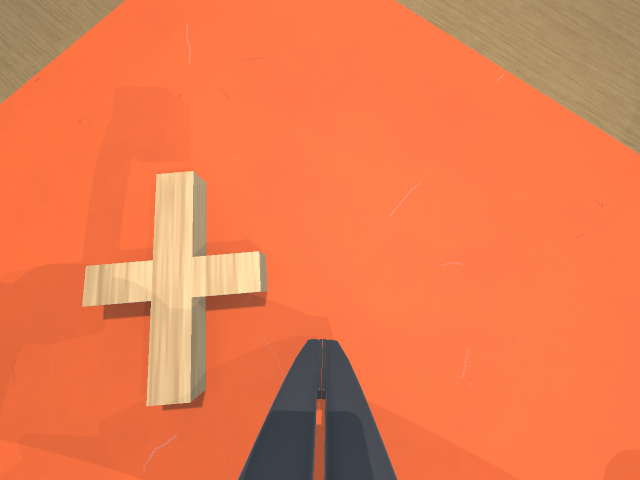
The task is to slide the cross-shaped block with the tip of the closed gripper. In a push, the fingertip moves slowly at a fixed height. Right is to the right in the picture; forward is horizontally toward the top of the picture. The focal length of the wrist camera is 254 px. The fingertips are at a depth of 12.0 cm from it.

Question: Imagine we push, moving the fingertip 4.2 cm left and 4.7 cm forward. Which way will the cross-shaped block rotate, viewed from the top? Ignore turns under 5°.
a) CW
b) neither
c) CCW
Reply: c
